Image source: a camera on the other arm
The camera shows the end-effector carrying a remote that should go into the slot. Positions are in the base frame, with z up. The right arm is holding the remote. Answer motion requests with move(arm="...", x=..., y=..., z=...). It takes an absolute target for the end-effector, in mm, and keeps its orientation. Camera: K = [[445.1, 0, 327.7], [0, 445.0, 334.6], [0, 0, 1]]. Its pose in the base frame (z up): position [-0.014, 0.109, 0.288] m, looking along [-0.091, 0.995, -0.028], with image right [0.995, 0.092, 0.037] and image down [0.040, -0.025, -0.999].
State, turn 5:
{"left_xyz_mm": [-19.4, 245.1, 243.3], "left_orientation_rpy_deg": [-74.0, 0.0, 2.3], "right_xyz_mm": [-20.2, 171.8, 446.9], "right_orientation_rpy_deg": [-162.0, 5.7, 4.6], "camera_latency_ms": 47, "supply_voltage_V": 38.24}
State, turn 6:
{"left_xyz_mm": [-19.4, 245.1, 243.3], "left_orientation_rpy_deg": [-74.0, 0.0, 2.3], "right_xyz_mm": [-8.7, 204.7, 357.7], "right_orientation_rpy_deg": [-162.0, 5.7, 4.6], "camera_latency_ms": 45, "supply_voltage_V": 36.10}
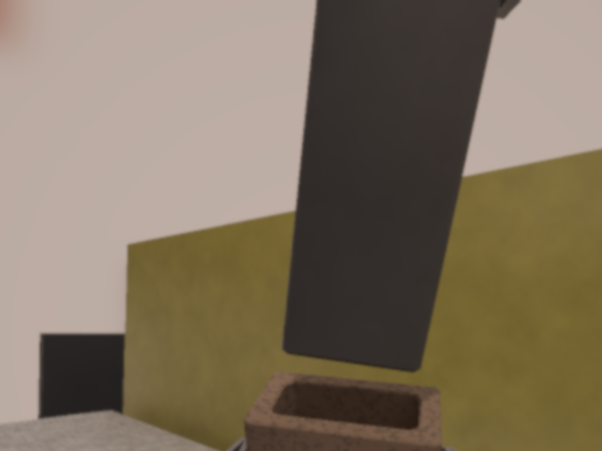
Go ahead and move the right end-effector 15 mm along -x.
move(arm="right", x=-23.7, y=204.7, z=357.7)
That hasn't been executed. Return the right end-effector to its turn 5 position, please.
move(arm="right", x=-20.2, y=171.8, z=446.9)
